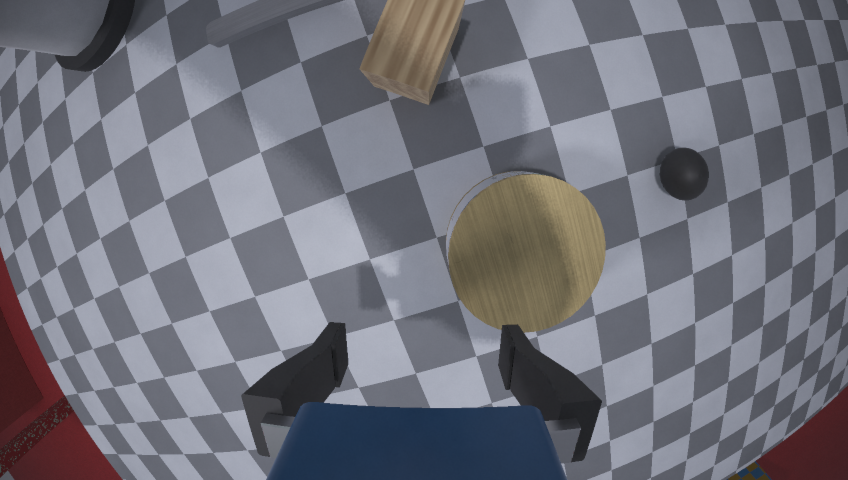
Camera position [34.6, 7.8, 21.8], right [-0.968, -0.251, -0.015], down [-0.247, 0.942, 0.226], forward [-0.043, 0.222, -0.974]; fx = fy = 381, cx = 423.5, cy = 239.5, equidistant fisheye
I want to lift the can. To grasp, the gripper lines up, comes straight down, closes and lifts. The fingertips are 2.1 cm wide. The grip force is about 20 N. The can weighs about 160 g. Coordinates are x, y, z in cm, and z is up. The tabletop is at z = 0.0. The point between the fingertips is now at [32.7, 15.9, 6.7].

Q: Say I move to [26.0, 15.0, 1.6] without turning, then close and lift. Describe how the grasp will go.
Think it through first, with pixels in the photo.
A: Open fingertips: [481, 314] and [590, 311]
Their height above the table: 1.6 cm
Way in: a finger hits the can at [486, 311].
Answer: A finger hits the can on the way in.

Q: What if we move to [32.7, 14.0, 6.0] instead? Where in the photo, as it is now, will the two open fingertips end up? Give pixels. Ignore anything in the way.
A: [357, 300] and [510, 301]

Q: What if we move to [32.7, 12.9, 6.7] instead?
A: [359, 283] and [521, 284]

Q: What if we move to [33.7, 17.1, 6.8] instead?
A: [322, 358] and [471, 362]

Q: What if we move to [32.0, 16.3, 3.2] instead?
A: [371, 321] and [498, 322]

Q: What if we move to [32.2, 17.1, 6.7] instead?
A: [354, 366] and [502, 368]

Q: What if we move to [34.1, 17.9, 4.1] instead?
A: [326, 344] and [455, 347]

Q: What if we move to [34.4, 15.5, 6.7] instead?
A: [313, 324] and [467, 328]
